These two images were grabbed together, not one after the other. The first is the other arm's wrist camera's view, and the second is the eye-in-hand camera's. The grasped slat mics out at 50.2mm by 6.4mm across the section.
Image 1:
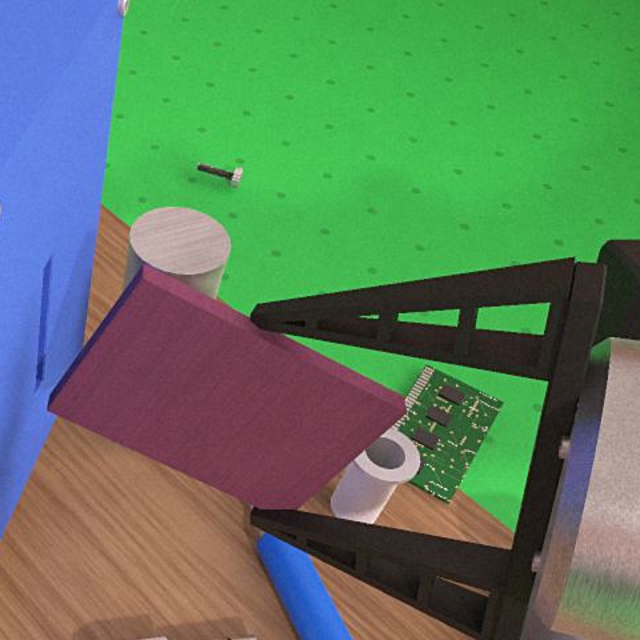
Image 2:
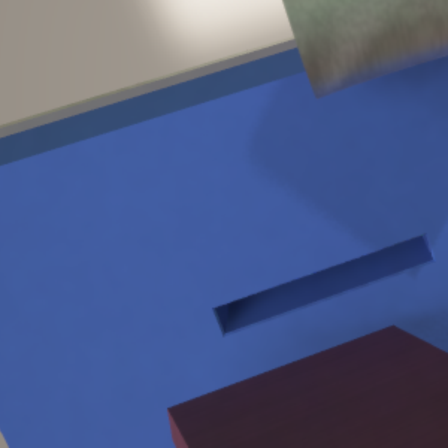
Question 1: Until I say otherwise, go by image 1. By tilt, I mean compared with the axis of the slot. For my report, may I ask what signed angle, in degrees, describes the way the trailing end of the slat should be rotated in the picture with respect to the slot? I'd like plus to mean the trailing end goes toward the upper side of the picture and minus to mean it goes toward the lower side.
+9.0°
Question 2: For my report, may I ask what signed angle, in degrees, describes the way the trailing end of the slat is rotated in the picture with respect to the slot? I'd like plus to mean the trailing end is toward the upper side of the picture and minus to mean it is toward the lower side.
-9.0°
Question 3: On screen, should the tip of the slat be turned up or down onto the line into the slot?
down
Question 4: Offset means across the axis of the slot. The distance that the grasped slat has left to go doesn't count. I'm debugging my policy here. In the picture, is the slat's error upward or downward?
Upward
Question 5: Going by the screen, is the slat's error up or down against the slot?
The error is up on the screen.
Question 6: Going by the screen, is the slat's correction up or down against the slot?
The correction is down on the screen.
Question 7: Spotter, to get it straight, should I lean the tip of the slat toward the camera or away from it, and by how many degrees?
Away from the camera, 22.5°
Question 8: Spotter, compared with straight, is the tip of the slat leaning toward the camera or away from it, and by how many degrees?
Toward the camera, 22.5°
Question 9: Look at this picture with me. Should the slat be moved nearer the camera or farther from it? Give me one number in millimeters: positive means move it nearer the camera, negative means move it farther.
-15 mm
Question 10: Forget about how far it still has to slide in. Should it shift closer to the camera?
No
